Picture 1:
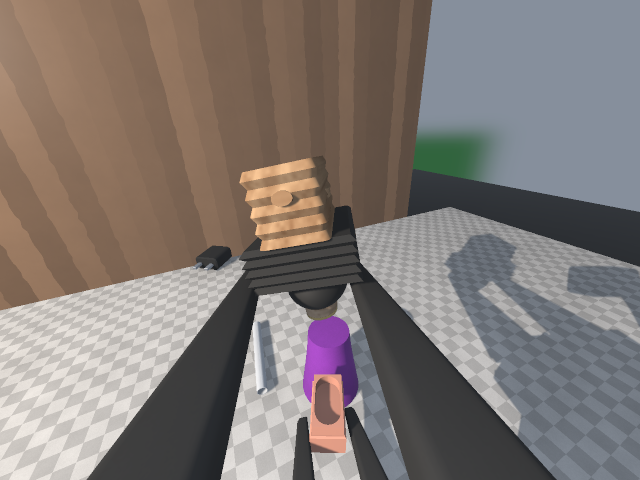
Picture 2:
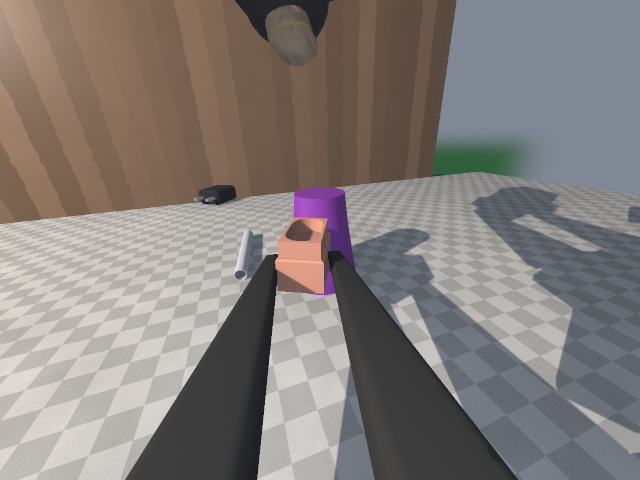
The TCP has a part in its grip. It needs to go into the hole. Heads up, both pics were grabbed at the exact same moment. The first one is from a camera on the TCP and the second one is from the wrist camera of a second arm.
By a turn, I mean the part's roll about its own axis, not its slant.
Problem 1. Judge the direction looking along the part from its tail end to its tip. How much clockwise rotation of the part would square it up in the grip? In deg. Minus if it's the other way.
-9
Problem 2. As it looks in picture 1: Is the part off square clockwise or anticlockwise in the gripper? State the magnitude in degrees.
9° clockwise
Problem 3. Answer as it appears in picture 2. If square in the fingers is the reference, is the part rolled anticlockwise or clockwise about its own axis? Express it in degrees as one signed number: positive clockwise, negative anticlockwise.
-9
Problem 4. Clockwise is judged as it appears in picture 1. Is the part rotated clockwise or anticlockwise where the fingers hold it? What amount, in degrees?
9° clockwise
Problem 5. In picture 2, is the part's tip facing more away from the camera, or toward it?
toward
